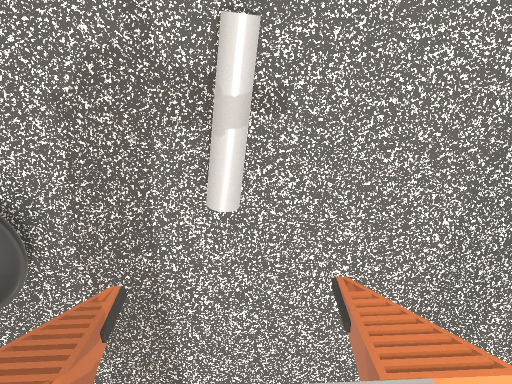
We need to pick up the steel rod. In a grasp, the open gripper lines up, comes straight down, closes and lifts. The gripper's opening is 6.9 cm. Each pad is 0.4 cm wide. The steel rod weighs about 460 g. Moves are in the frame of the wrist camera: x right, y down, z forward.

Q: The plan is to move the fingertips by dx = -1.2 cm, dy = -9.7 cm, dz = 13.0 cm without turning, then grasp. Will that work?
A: Yes.
